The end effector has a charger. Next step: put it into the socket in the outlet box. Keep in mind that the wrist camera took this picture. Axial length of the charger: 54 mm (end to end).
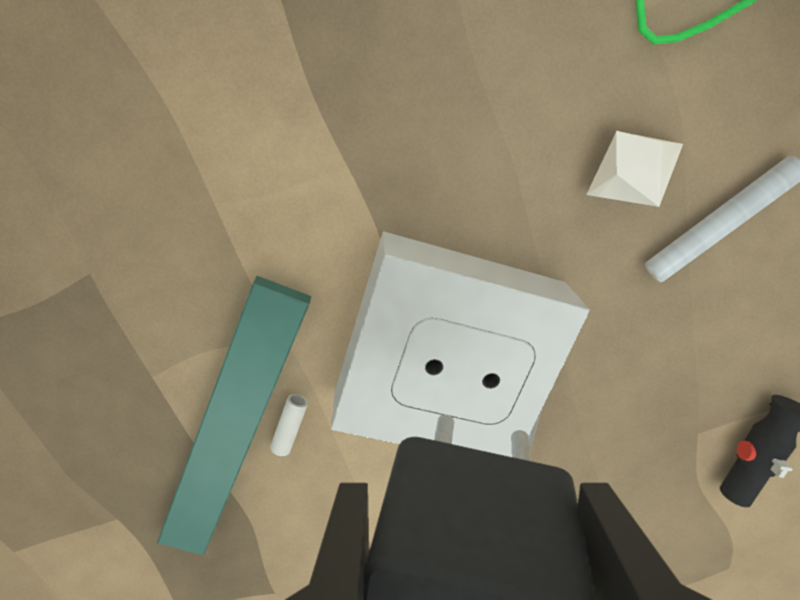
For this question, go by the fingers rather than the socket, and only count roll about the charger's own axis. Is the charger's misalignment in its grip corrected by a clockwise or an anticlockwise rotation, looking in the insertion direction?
Anticlockwise

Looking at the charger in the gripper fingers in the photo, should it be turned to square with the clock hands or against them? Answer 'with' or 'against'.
against

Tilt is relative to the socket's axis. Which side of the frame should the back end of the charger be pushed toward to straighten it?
Right

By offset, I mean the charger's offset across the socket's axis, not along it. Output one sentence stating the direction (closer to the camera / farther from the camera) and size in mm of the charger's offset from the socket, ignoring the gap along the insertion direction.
The charger is 2.9 mm closer to the camera.

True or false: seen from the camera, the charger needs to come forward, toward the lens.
False

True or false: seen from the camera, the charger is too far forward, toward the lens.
True

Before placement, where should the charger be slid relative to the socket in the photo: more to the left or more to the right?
It should be slid more to the left.

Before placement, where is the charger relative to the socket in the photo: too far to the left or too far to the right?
It's too far to the right.

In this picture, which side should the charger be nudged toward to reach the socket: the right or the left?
It should be nudged toward the left.

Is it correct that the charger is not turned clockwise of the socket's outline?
Yes

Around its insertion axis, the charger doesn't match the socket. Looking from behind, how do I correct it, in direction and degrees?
Clockwise by 9°

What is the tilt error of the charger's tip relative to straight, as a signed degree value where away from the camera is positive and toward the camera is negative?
+6°

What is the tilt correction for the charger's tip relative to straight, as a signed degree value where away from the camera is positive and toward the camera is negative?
-6°
